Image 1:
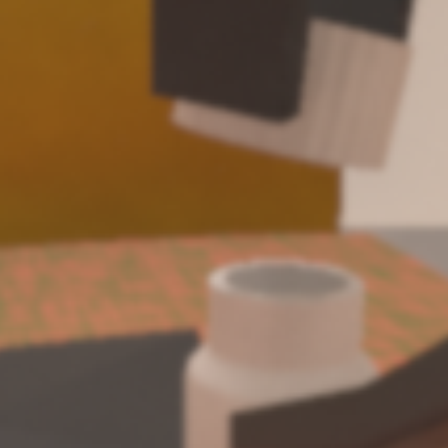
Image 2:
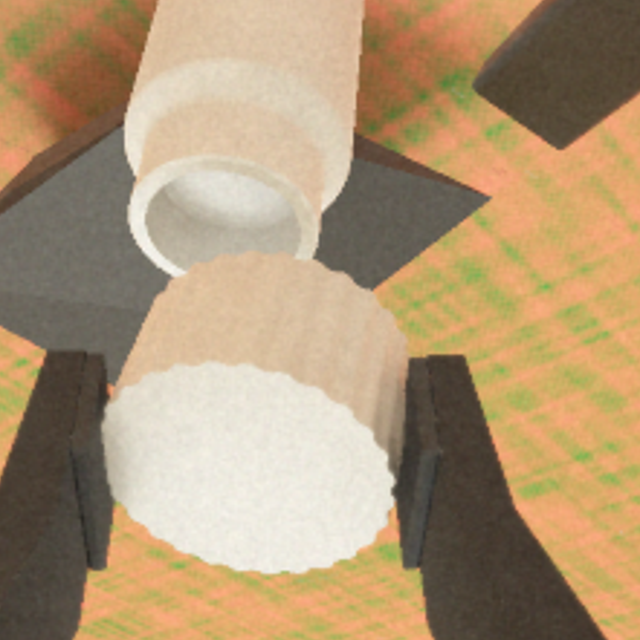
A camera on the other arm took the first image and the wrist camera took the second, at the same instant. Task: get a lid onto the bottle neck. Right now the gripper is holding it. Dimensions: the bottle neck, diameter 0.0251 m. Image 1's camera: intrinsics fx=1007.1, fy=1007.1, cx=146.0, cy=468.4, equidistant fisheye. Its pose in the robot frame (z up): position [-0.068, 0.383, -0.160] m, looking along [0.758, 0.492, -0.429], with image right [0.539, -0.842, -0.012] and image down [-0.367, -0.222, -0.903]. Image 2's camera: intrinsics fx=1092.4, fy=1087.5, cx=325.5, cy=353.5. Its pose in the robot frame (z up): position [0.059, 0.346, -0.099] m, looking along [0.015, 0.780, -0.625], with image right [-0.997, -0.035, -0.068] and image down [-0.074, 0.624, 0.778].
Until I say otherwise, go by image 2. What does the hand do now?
Swing the lid's rear end 7° to the right and 9° away from the viewer, pivoting on its leading end. Shift the lid 0.90 cm to the left and 0.37 cm away from the viewer. Then guide it straight on.

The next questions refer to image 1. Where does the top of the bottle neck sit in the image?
[286, 279]

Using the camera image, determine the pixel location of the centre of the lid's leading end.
[279, 141]

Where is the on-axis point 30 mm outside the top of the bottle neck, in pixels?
[291, 93]

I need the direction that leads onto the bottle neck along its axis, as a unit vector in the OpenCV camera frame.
[0.01, 0.90, 0.43]

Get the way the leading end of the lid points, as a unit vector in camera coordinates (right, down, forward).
[-0.19, 0.88, 0.43]

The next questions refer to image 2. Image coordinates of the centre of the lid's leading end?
[277, 362]

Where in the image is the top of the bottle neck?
[223, 230]

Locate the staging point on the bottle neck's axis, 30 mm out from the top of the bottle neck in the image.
[190, 415]

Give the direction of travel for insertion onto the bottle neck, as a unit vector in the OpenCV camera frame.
[0.07, -0.78, 0.63]

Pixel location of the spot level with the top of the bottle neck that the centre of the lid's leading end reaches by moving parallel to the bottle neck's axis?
[294, 221]

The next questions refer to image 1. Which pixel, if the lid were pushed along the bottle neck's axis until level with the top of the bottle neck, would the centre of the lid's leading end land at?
[275, 294]

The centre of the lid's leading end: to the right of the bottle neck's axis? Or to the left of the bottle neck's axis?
Left

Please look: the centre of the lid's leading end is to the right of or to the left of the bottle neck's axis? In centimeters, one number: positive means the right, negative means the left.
-0.16
